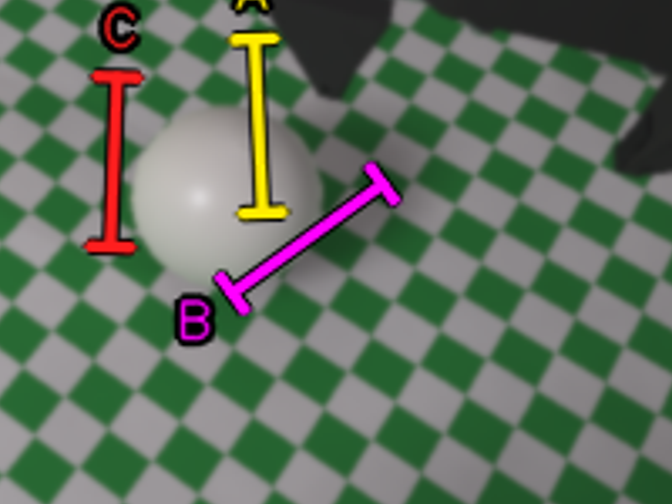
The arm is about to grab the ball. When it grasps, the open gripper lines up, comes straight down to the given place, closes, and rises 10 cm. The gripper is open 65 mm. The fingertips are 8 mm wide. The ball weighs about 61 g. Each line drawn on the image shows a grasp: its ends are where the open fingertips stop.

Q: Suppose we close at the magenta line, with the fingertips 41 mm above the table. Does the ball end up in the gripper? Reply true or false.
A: false
